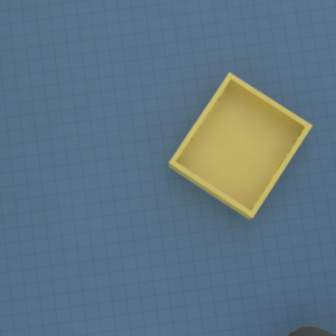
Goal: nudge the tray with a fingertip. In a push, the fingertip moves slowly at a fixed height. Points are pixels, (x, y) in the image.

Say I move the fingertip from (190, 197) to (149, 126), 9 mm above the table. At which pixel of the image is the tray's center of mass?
(239, 147)

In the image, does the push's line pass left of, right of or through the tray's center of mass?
Left of it

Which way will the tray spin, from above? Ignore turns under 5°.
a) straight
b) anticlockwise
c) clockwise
c
